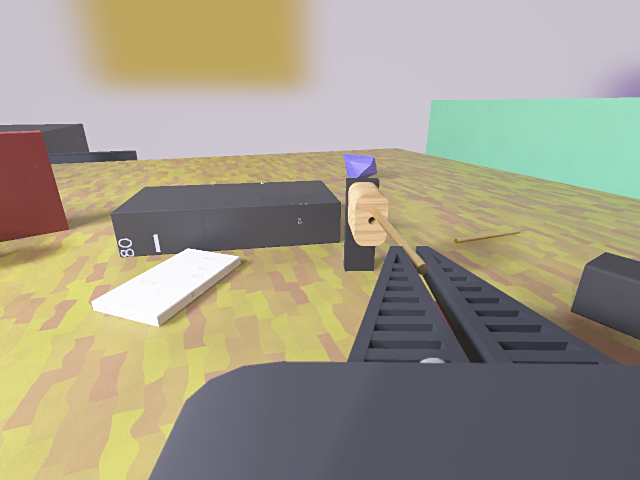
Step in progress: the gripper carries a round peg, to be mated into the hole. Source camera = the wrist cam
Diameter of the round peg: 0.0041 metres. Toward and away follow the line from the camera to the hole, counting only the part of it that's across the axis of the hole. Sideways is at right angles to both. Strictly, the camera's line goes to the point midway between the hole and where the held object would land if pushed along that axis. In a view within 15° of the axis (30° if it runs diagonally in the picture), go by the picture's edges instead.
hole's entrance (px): (372,220)
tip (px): (374,211)
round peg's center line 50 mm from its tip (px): (405,248)
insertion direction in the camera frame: [-0.04, -0.37, 0.93]
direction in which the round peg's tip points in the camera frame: [-0.10, -0.37, 0.92]
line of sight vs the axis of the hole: 21°
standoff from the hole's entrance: 6.1 mm
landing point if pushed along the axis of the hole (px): (372,208)
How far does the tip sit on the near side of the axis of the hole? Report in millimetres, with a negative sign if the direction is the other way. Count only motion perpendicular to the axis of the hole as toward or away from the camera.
+6.4
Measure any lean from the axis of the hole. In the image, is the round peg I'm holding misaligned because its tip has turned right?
No
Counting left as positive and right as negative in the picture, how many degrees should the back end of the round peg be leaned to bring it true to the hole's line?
3°
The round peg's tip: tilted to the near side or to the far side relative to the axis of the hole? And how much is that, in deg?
near side, 2°
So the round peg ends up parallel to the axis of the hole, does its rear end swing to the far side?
no
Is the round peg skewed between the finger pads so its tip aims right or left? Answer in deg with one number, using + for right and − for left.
-7
